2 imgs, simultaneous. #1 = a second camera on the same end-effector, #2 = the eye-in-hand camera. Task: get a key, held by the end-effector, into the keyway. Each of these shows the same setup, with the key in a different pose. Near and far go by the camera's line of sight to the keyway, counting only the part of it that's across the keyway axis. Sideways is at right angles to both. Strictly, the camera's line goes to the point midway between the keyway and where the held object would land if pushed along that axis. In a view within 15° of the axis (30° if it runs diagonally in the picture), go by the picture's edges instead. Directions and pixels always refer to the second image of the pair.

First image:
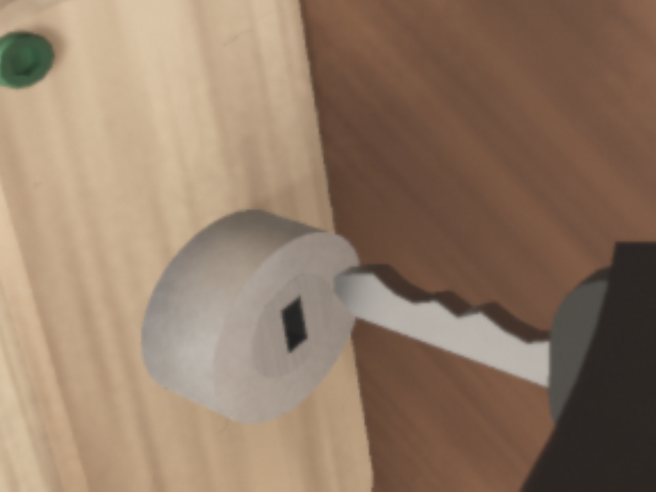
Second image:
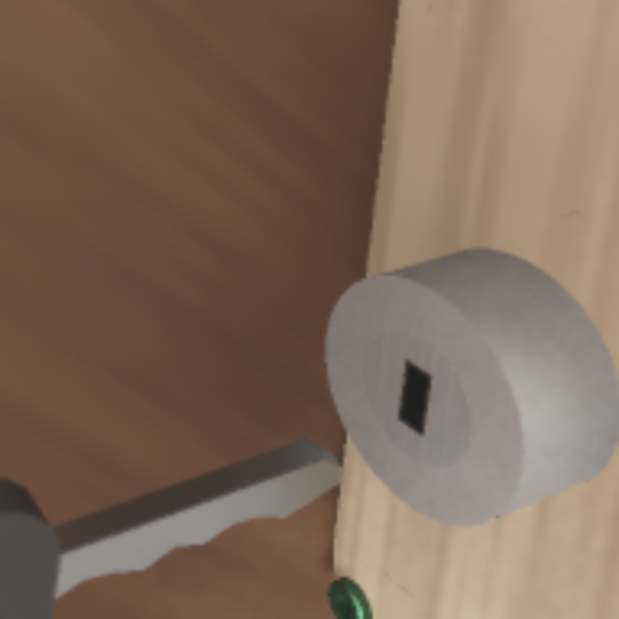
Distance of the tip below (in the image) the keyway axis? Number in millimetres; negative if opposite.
+2.9
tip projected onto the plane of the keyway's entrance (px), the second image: (384, 445)
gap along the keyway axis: 6.4 mm

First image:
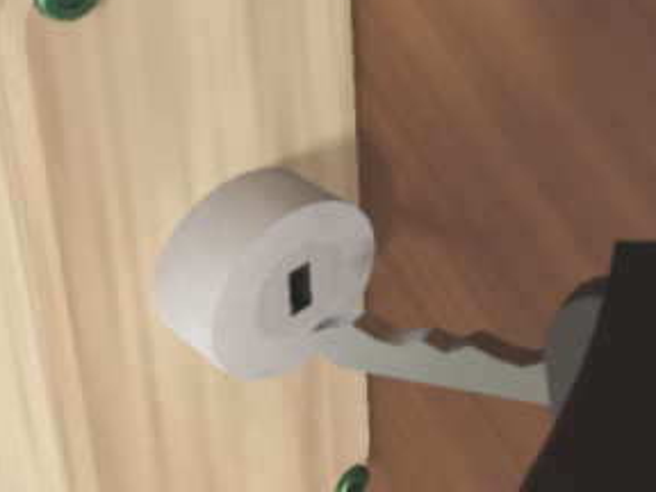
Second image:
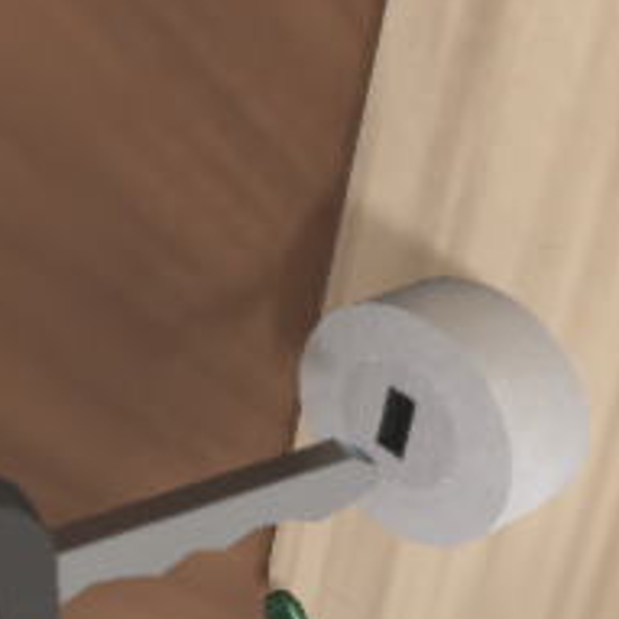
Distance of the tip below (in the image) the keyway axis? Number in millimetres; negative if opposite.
+2.3
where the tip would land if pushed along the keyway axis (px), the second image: (425, 440)
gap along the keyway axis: 7.8 mm

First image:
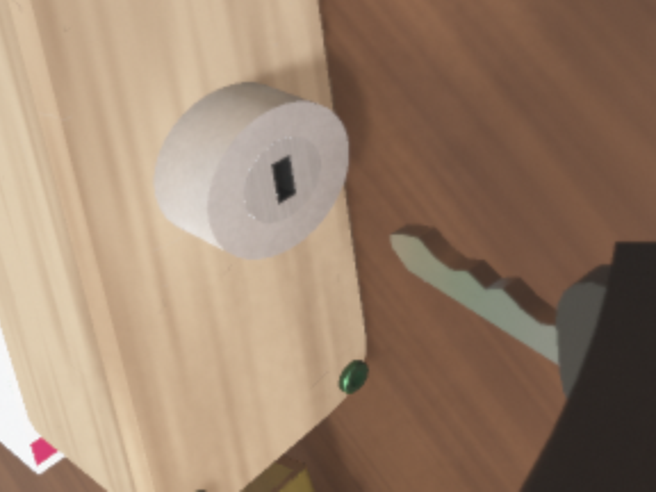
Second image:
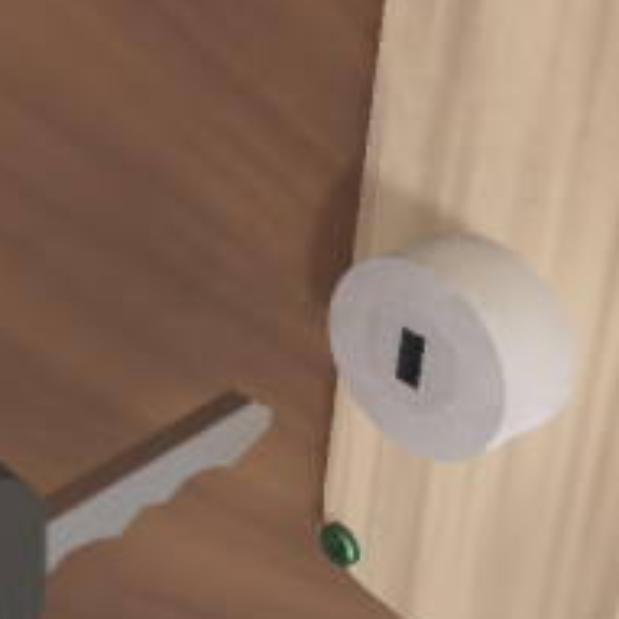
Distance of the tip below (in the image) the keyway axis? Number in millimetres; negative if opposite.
-1.0
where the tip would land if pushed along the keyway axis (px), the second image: (409, 348)
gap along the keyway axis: 22.3 mm

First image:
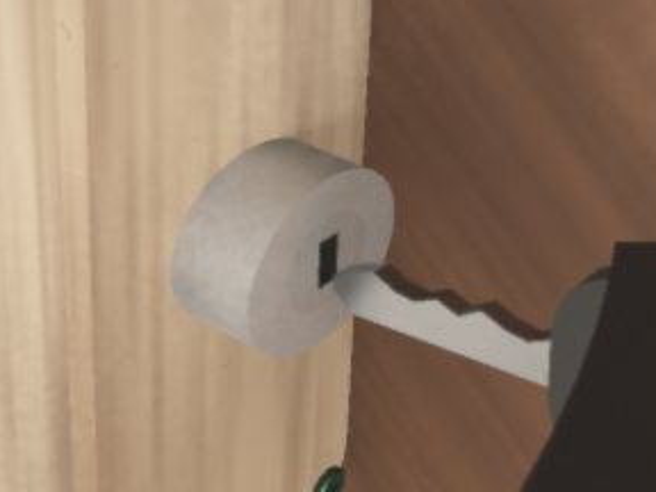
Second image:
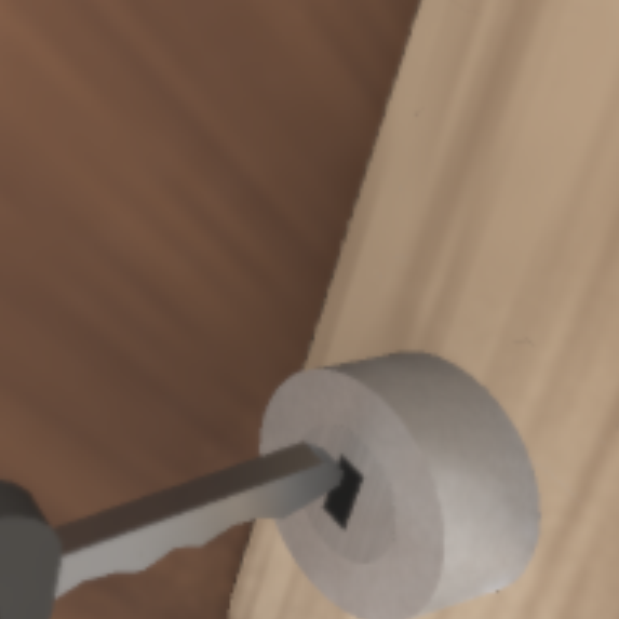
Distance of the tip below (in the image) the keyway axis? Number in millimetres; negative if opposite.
-2.3
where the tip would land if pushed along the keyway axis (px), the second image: (341, 464)
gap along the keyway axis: 1.3 mm
